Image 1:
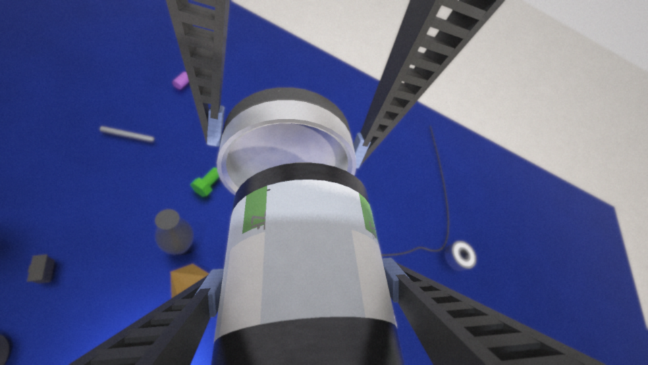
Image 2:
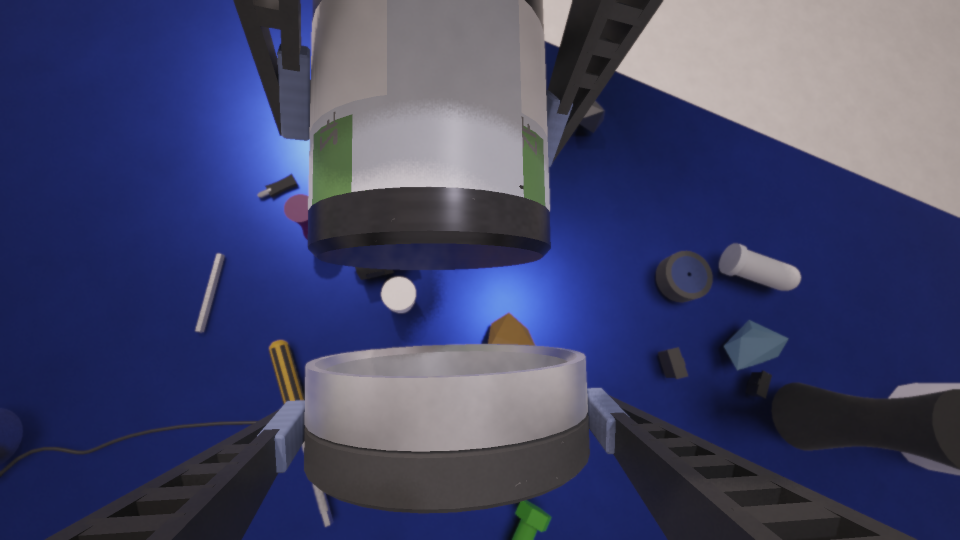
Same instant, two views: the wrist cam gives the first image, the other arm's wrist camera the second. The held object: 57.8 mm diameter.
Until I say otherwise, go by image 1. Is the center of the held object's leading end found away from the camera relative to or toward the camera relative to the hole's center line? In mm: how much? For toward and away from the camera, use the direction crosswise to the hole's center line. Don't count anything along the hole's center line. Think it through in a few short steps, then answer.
Image 1: leading end at (302,203), hole at (288,172)
Image 2: leading end at (433,260), hole at (448,355)
Let g be the gap along the axis, d the offset away from image 1's camera, and s the offset to the right in image 1
s ≈ 5.8 mm
In image 1 it looks 13.5 mm out along the axis: 0.76 g + 0.65 d - 0.02 s = 13.5
In image 2 it looks 23.3 mm out along the axis: 0.99 g + 0.1 d - 0.03 s = 23.3
Solving: g = 24.5 mm, d = -7.7 mm
So: Toward, 7.7 mm

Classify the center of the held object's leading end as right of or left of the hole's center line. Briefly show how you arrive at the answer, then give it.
Leading end at (302,203), hole at (288,172)
Gap along the axis ≈ 24.4 mm
Pushed straight in, it lands at (300,162)
Its miss has a component of 11.6 px right
Scale that way ≈ 1.99 px/mm
Offset = 11.6 / 1.99 = 5.8 mm
So: Right

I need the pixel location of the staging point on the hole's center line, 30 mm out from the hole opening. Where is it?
(289,223)

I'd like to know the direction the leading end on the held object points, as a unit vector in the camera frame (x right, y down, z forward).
[-0.08, -0.78, 0.62]

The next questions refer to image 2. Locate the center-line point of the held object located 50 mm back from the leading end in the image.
(432,67)

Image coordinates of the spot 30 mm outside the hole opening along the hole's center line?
(447,243)

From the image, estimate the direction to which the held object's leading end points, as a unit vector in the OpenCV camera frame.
[0.02, 1.00, -0.09]

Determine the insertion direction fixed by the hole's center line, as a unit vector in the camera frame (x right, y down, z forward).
[0.02, 1.00, -0.09]

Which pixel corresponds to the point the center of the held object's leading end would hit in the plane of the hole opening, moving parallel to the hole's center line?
(434,360)

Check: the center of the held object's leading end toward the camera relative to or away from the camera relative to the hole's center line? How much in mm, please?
Toward, 9.1 mm
